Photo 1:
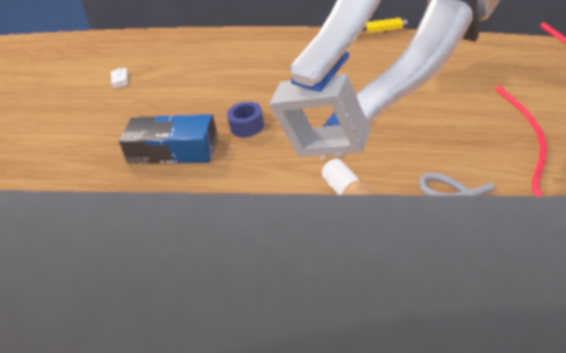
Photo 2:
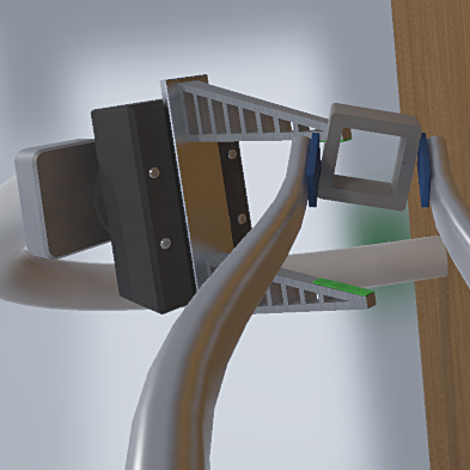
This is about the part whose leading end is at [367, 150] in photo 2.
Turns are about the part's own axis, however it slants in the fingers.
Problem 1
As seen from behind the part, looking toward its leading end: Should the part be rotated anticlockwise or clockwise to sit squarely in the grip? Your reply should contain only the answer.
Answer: anticlockwise

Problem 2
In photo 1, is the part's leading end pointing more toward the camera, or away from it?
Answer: toward

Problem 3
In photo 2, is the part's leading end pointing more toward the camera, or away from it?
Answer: away

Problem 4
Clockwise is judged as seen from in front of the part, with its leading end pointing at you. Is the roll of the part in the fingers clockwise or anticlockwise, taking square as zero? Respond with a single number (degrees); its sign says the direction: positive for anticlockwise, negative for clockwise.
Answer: 10.7
